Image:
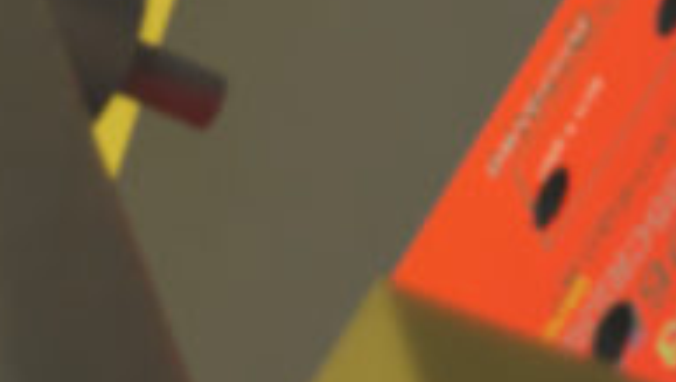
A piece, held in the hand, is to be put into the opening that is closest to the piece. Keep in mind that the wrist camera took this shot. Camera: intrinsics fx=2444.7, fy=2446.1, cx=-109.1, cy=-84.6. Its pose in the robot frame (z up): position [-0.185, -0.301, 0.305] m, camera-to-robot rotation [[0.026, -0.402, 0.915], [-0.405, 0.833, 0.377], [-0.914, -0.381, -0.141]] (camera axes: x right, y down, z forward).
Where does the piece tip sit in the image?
(213, 103)
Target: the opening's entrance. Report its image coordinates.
(550, 197)
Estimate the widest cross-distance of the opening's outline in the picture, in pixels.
69 px
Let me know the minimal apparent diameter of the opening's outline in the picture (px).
30 px
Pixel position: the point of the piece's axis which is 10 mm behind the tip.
(93, 51)
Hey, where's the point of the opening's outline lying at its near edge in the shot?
(564, 203)
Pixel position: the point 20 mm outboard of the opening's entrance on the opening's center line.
(317, 100)
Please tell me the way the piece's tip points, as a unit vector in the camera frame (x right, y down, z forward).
[0.91, 0.39, 0.15]
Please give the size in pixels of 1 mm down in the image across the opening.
13.1
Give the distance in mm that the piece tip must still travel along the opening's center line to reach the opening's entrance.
27.6 mm
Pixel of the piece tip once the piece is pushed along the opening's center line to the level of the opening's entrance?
(538, 237)
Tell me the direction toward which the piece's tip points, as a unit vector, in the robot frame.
[0.00, 0.02, -1.00]
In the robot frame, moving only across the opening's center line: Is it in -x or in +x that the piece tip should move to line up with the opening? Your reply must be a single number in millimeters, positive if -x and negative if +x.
-1.9
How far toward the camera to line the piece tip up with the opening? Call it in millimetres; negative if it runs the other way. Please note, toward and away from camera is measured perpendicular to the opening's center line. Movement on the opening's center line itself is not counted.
-0.7
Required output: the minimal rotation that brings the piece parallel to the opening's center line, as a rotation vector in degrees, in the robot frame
[-1, 0, 0]
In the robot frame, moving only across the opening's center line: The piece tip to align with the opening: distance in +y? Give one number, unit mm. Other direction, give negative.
-2.6
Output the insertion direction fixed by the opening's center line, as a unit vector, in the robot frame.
[0.00, 0.00, -1.00]
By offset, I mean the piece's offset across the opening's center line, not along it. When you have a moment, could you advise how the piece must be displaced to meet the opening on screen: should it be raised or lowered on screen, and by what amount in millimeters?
Raised, 3.2 mm
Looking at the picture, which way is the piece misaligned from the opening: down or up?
Down
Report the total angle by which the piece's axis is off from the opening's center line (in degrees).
1°
